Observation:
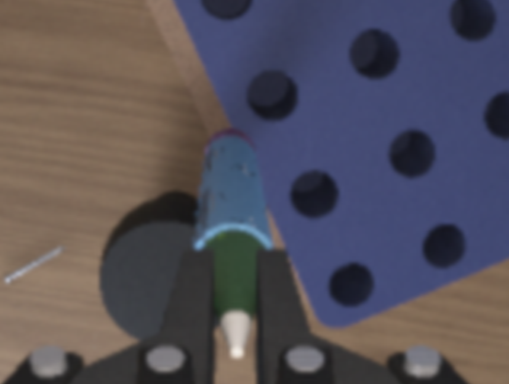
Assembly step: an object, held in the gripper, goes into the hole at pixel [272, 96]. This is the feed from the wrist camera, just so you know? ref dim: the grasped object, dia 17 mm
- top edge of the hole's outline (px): [273, 70]
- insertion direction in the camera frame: [-0.03, -0.40, 0.92]
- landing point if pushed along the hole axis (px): [229, 147]
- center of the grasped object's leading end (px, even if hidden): [230, 151]
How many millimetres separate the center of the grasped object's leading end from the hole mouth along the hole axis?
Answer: Unclear from nearly end-on: probably 0 to 23 mm. A look from the side would help.
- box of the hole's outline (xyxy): [247, 70, 298, 120]
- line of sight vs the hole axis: 9°
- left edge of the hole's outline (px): [247, 95]
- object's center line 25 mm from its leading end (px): [230, 168]
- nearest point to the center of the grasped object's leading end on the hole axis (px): [274, 98]
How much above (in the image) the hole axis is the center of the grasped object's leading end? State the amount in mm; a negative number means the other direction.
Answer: -19
